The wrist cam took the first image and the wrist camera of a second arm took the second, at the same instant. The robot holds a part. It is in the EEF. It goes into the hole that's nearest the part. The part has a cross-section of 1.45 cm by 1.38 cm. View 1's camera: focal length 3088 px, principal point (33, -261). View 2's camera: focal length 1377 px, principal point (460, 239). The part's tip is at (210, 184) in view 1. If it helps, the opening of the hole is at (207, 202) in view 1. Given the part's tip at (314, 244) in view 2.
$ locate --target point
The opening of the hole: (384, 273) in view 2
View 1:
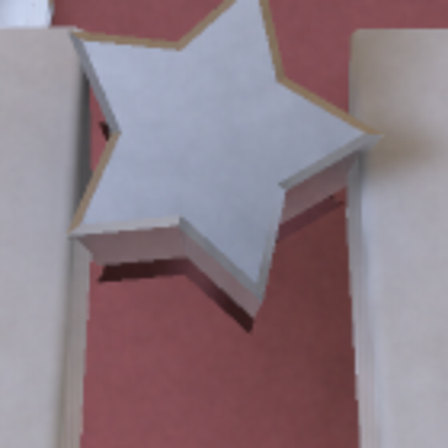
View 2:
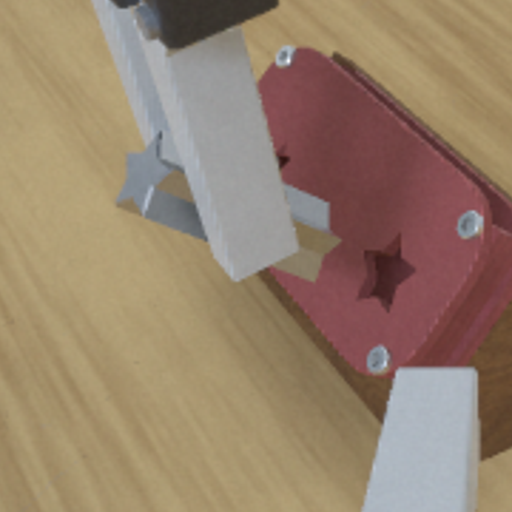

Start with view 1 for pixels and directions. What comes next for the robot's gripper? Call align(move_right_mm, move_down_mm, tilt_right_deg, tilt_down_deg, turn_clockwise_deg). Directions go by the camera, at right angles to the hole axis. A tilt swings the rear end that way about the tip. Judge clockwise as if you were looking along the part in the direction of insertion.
align(-0.2, 0.0, 0, 0, 0)

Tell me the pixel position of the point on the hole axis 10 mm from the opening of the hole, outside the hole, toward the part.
(207, 192)

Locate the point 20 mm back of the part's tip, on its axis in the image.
(208, 159)

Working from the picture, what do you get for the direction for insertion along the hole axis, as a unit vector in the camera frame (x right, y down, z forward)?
[0.06, 0.20, 0.98]

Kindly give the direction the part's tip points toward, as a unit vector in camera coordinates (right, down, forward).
[0.06, 0.20, 0.98]

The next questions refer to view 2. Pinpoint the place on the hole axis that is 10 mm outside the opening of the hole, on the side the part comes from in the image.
(346, 257)

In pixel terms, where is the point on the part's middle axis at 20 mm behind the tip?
(226, 208)

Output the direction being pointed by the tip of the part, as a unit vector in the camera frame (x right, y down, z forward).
[0.65, 0.30, 0.70]

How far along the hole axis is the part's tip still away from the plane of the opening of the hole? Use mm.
17.8 mm

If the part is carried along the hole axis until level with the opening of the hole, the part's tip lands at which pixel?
(384, 272)

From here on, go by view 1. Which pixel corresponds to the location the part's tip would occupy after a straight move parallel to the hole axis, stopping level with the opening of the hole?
(211, 202)
